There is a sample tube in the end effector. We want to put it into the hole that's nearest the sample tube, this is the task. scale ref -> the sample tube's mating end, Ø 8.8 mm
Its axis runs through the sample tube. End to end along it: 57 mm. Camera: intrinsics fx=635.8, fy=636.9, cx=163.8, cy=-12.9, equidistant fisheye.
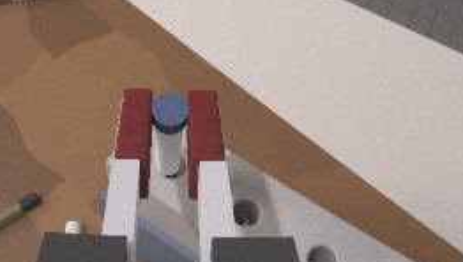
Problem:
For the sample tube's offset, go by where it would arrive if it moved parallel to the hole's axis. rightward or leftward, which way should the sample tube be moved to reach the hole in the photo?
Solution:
rightward
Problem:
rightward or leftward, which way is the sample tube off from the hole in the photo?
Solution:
leftward
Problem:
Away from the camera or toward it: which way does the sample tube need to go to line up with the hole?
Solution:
away
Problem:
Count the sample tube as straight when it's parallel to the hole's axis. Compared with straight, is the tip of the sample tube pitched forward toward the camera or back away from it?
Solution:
The tip is pitched back away from the camera.
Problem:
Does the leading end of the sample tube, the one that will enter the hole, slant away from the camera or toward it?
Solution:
away
